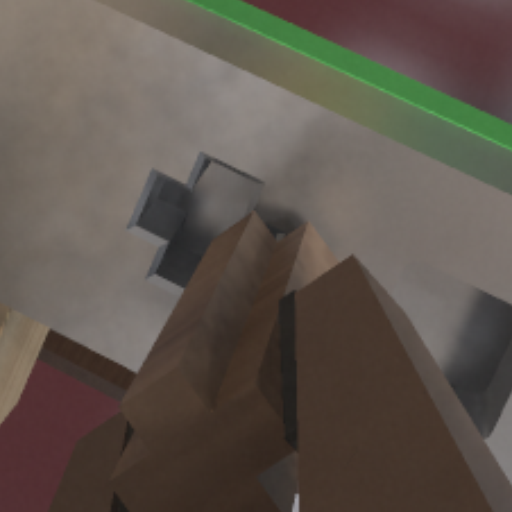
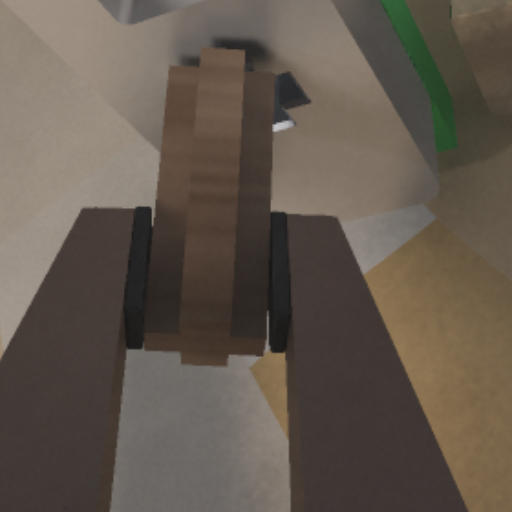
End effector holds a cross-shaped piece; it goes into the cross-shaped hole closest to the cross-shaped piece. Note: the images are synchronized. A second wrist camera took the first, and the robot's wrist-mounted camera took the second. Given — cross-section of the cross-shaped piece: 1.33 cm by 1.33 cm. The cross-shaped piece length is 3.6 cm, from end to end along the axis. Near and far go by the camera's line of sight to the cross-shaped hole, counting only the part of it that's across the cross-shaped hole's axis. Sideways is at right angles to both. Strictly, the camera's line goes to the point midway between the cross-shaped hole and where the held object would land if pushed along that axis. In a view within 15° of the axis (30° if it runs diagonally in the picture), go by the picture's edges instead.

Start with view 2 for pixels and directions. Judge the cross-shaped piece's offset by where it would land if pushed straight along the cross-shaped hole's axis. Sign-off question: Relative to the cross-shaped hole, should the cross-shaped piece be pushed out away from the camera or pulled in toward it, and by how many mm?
Out away from the camera, 7.5 mm

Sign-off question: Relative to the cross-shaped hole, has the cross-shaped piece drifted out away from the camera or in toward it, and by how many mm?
In toward the camera, 7.5 mm

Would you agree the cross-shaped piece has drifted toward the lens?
Yes

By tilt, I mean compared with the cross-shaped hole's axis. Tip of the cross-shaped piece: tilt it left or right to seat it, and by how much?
Left by 2°

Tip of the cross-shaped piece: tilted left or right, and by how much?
Right by 2°

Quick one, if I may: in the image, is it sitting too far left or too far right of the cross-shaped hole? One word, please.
left

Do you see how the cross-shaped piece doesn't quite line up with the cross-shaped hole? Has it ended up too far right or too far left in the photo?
It's ended up too far left.

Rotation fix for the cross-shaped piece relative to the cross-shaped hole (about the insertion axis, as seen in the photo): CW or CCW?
CCW

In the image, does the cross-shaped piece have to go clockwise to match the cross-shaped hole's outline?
No.

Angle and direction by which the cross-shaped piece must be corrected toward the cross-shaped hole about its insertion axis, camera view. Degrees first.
29° counterclockwise
